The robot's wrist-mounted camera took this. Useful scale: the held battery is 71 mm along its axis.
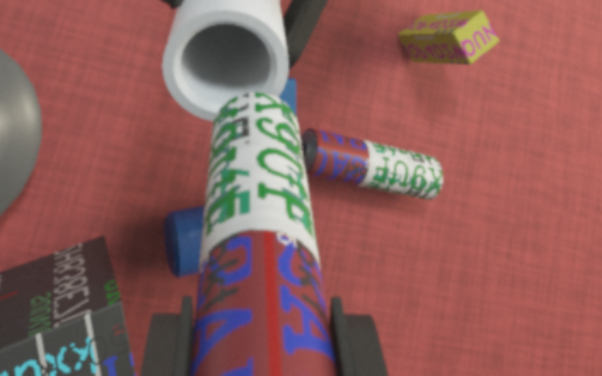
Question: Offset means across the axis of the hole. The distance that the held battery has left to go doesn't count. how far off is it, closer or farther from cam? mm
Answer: farther, 15.9 mm
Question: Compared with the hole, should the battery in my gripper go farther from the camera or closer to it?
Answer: It should go closer to the camera.
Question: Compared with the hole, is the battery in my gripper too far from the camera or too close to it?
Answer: It's too far from the camera.
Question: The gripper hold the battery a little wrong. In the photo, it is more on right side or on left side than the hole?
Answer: Right side
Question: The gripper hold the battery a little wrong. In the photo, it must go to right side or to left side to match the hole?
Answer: Left side
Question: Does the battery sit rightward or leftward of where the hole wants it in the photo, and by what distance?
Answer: Rightward, 7.3 mm
